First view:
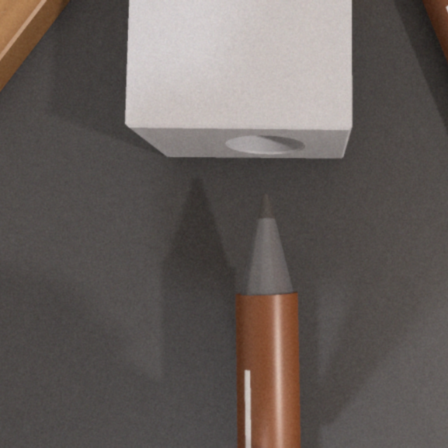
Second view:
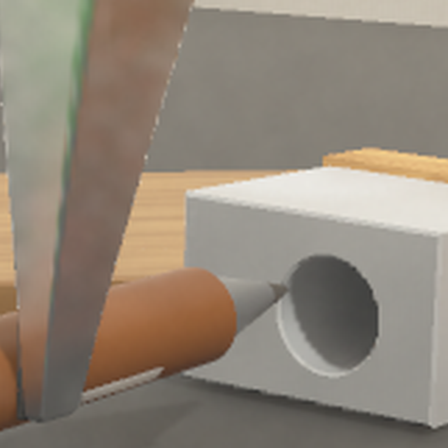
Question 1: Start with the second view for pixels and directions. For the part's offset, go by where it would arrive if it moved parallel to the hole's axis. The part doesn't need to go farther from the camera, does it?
Yes, it does.

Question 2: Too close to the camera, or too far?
Too close.

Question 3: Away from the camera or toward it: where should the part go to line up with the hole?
Away from it

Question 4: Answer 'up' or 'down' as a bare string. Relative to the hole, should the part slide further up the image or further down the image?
down
